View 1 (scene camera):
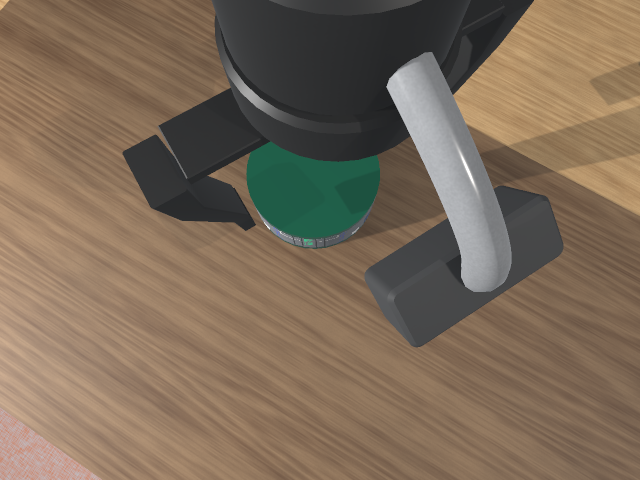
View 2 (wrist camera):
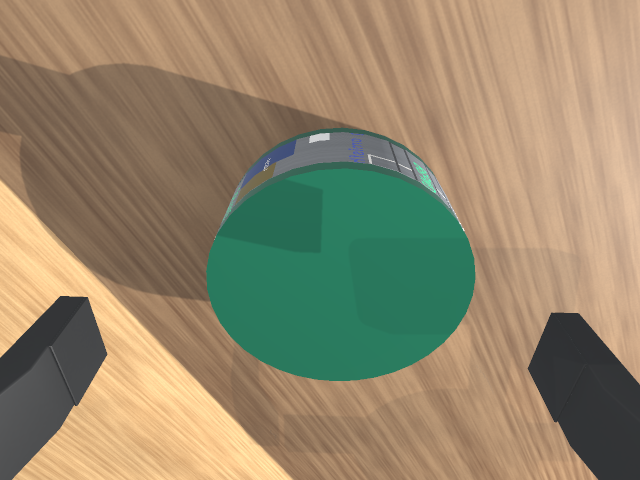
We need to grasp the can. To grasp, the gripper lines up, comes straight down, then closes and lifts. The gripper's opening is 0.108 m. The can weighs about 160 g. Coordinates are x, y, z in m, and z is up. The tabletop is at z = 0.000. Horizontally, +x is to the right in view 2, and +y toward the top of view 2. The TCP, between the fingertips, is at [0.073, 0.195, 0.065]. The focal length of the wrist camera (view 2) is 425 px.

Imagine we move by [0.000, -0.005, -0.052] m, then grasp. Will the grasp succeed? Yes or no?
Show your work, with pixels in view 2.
Open fingertips: [171, 233] and [474, 243]
Their height above the table: 0.013 m
Way in: clear.
The fingers overlap it by 0.022 m from their tips.
Width at the pads: 0.084 m
Once gripped, the pads press on it head-on.
Weight: about 160 g
Center of mass: [338, 261], 0.006 m horizontally from the middle of where it's gripped
The pads can hold that.
Answer: Yes

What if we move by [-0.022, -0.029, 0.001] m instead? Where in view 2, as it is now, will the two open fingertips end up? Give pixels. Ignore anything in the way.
[47, 404] and [432, 417]

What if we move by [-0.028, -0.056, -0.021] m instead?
[91, 400] and [392, 410]

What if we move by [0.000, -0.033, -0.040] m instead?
[173, 317] and [468, 327]

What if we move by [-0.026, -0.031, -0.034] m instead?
[93, 322] and [399, 332]

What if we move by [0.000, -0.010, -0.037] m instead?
[157, 270] and [484, 281]

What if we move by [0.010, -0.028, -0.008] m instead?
[169, 379] and [534, 391]
